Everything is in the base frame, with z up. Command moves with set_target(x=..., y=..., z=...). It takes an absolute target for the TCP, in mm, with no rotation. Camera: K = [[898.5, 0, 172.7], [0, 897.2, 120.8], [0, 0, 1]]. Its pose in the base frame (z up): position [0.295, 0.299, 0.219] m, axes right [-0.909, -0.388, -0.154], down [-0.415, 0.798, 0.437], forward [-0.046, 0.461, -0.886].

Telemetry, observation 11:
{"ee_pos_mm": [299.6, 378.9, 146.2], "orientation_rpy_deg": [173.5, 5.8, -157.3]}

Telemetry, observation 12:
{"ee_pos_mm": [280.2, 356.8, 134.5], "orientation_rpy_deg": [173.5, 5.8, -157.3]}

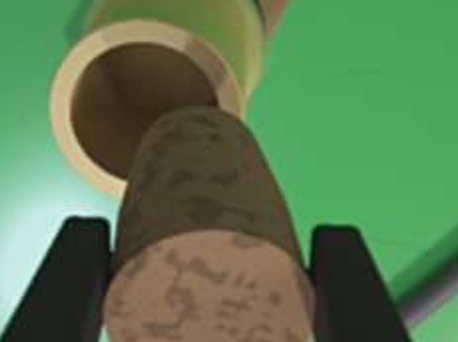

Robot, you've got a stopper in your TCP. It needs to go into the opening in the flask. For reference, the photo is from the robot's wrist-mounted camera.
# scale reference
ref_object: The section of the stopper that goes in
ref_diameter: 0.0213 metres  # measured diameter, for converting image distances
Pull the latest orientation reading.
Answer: [173.5, 5.8, -157.3]
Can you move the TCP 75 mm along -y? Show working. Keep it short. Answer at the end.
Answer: Now at [280.2, 356.8, 134.5]
Move by [0.0, -75.0, 0.0]
x: 280.2 + 0.0 = 280.2
y: 356.8 - 75.0 = 281.8
z: 134.5 + 0.0 = 134.5
Final answer: set_target(x=280.2, y=281.8, z=134.5)
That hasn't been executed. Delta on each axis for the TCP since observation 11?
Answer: [-19.4, -22.1, -11.7]
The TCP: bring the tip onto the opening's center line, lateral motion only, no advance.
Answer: set_target(x=289.4, y=357.0, z=134.5)
